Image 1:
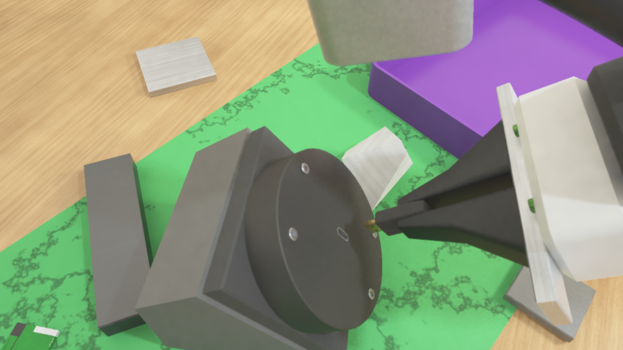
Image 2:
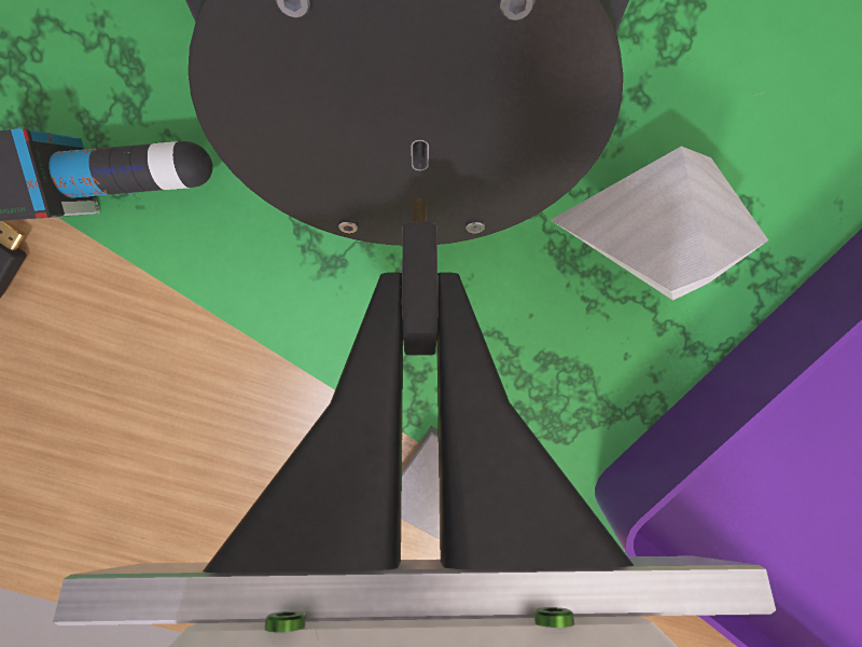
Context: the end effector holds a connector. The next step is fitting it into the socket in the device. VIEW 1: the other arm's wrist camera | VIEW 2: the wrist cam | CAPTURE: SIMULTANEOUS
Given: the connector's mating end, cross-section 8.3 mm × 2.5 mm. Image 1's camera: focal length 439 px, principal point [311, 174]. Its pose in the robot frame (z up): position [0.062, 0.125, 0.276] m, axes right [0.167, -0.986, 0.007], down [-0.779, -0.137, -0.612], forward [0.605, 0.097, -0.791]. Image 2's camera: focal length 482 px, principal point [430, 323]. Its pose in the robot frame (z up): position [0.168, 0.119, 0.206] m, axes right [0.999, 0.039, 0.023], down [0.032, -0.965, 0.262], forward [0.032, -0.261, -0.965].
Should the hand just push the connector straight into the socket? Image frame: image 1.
Yes. It's lined up and straight, so push it straight in.
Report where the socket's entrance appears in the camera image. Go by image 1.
[342, 234]
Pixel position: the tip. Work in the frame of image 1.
[368, 227]
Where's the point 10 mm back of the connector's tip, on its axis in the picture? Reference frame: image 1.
[387, 222]
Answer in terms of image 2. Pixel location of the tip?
[419, 209]
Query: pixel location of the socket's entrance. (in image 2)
[419, 155]
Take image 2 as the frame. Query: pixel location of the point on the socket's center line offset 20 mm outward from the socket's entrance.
[420, 234]
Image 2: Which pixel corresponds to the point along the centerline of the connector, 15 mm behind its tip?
[419, 274]
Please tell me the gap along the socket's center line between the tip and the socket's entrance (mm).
14
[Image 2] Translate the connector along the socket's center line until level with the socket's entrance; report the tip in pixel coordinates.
[419, 154]
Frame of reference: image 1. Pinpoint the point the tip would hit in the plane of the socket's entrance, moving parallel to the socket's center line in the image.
[342, 234]
